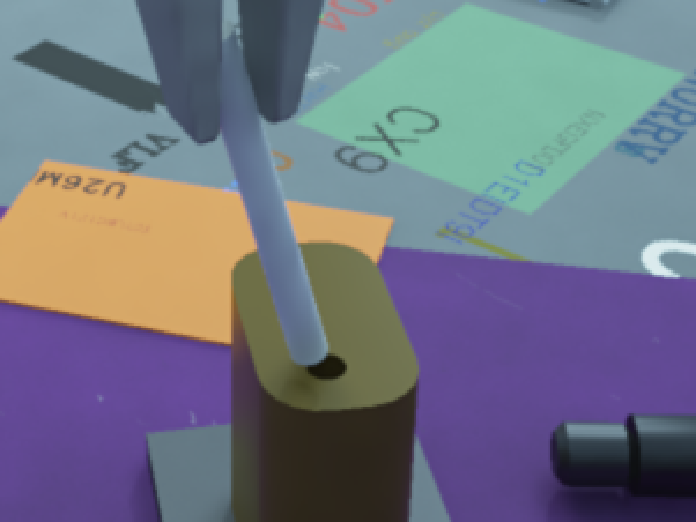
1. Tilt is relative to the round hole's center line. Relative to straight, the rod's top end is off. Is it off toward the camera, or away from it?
toward

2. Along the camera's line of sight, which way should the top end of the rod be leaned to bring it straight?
Away from the camera

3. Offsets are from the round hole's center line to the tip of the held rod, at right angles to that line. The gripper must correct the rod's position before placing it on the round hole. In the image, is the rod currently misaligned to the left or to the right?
To the left

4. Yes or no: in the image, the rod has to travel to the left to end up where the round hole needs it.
No

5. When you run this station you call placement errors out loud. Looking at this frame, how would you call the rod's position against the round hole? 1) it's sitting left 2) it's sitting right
1

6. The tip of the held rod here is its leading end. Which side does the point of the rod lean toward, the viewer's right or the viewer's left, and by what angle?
The viewer's right, 13.0°

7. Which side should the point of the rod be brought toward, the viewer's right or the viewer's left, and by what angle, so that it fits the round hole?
The viewer's left, 13.0°
